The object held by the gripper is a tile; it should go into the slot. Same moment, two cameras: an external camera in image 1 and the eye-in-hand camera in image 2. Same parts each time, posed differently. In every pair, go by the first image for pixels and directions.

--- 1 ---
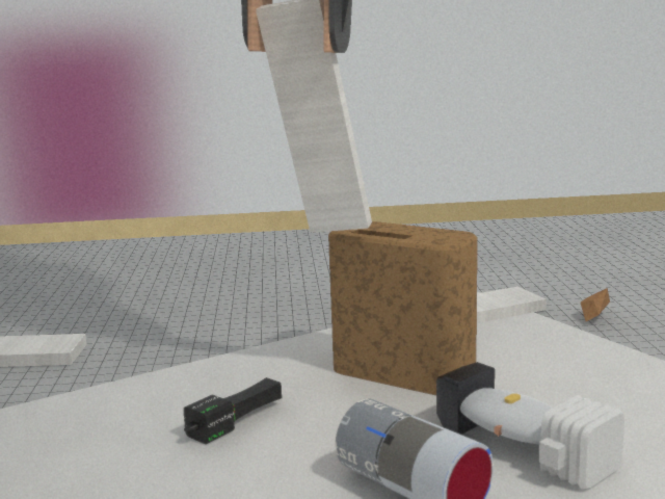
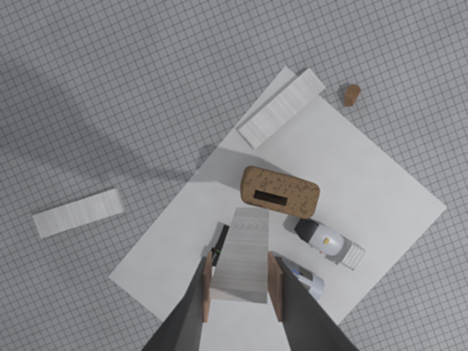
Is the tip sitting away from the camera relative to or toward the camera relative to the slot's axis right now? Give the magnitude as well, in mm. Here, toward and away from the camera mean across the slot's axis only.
5.7 mm toward

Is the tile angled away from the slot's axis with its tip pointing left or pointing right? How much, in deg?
10.0 deg right

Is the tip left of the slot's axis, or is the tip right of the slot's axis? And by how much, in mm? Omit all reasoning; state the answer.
17.5 mm left

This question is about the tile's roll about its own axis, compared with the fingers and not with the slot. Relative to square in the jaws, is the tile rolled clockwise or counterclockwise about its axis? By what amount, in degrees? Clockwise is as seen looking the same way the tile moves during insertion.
1.2 deg counterclockwise
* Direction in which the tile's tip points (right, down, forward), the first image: [0.21, 0.90, 0.39]

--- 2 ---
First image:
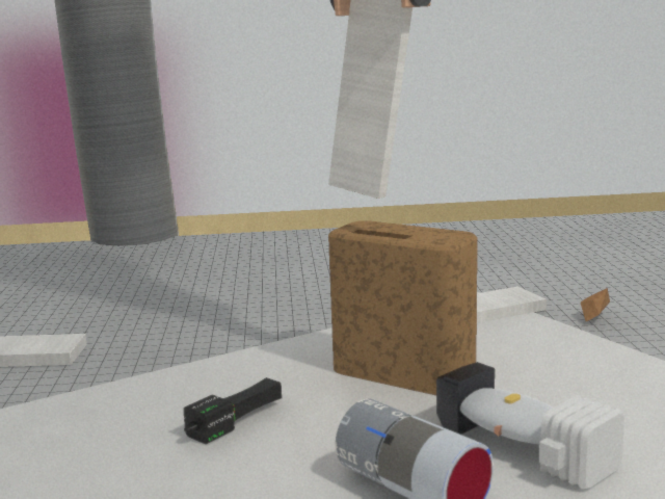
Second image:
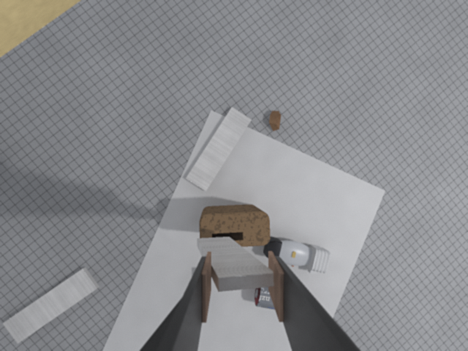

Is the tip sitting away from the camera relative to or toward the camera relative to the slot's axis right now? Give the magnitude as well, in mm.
7.6 mm away

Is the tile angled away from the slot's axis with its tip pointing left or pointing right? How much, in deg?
8.9 deg left

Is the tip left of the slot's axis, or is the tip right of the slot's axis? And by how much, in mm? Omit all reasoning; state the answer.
10.4 mm left

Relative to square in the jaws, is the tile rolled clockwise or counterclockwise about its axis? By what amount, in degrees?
0.4 deg counterclockwise
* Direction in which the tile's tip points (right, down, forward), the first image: [-0.12, 0.95, 0.30]
